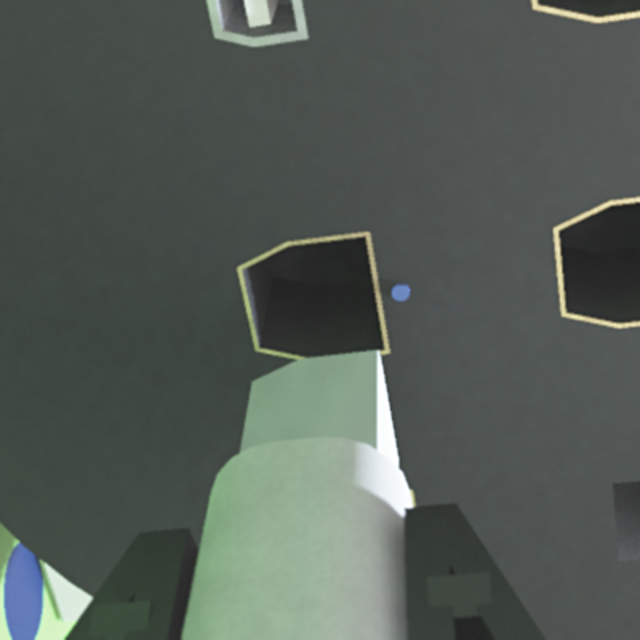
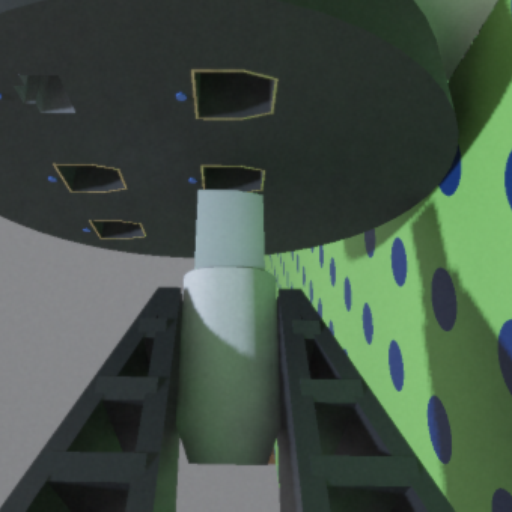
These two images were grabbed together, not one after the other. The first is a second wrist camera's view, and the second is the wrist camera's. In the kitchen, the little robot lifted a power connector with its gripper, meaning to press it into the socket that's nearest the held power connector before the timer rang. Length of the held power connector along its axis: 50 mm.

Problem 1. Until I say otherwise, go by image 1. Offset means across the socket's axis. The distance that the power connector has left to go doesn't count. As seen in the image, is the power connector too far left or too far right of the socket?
Too far right
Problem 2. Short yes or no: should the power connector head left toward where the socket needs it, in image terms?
Yes
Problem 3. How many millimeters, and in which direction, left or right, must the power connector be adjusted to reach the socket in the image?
2.6 mm, left
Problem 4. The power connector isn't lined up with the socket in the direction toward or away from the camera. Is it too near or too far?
Too far
